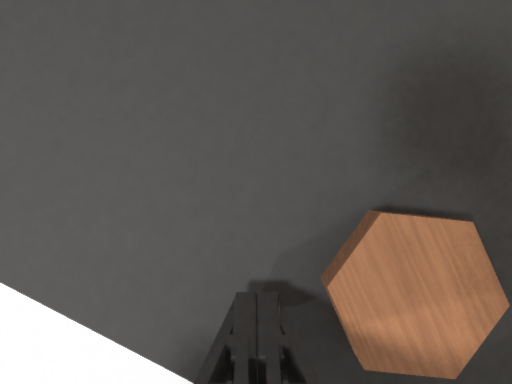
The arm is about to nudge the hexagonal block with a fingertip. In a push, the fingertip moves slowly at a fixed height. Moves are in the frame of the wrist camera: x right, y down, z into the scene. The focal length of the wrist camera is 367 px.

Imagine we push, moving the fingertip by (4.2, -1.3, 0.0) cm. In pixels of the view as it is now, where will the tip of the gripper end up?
(381, 270)

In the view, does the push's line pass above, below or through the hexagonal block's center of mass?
Above it

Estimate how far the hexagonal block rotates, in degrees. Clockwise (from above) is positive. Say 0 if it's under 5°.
21
